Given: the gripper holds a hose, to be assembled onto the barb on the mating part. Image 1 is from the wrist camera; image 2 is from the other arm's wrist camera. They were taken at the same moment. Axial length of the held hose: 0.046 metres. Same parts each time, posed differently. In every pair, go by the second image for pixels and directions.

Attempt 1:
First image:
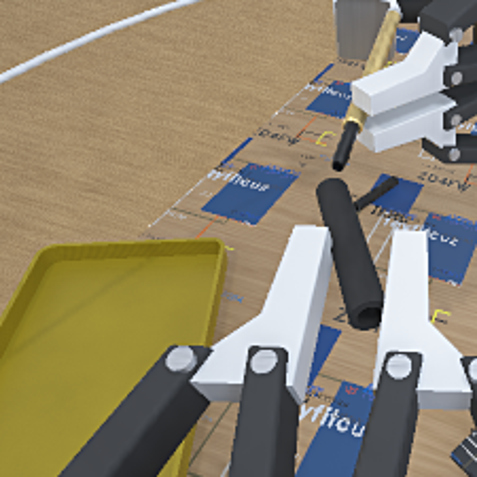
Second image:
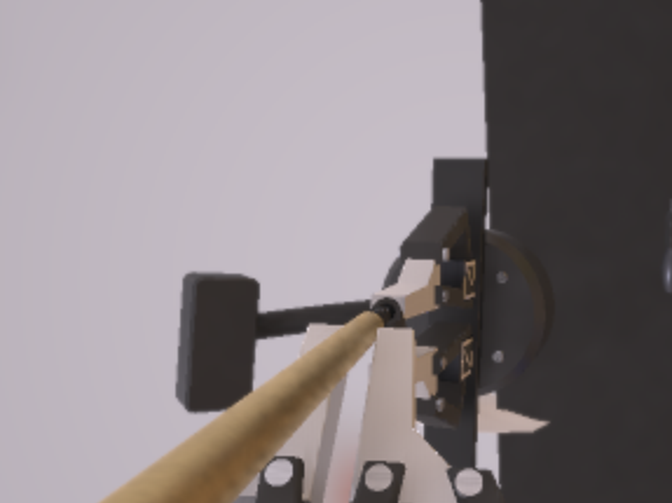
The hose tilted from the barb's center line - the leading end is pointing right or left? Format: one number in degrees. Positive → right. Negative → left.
2

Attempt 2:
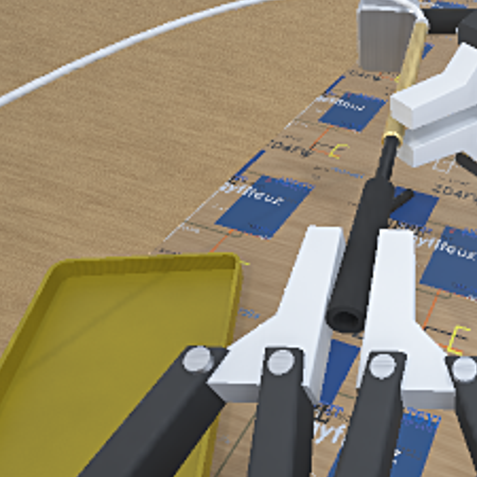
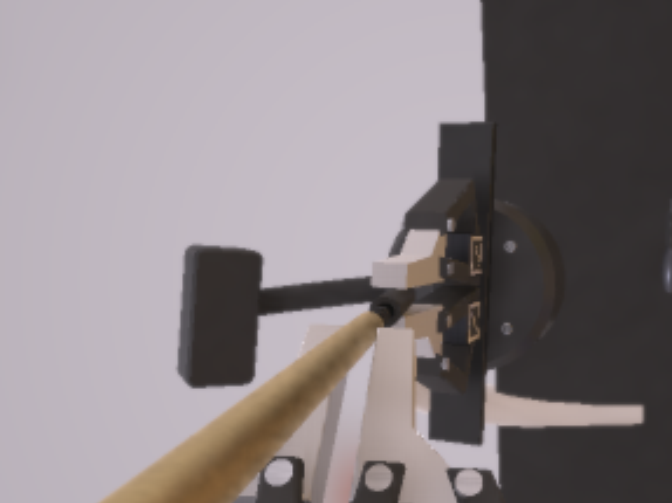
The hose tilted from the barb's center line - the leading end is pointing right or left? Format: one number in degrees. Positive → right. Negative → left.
0
